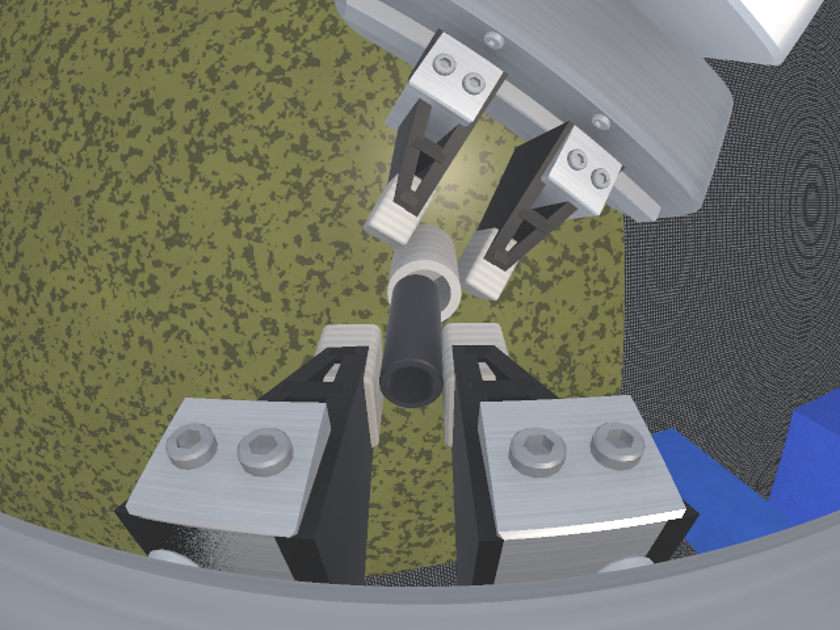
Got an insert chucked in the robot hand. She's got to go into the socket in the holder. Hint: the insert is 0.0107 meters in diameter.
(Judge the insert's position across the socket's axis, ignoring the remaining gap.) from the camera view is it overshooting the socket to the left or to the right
to the left

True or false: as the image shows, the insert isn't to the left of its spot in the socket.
False

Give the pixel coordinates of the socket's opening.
(424, 294)

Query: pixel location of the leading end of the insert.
(416, 296)

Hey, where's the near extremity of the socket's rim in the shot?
(425, 269)

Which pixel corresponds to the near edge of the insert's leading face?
(416, 274)

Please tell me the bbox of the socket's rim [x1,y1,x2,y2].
[397, 269, 451, 317]

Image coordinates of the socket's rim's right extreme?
(451, 294)

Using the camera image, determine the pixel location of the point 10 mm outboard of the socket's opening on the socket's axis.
(424, 316)

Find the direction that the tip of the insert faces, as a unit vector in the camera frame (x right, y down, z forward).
[0.02, -0.50, 0.86]

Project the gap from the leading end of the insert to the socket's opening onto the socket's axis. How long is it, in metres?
0.0015 m

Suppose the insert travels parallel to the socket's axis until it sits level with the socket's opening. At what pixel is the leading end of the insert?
(416, 293)

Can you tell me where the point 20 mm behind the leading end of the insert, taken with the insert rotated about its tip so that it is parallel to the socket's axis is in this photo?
(413, 346)
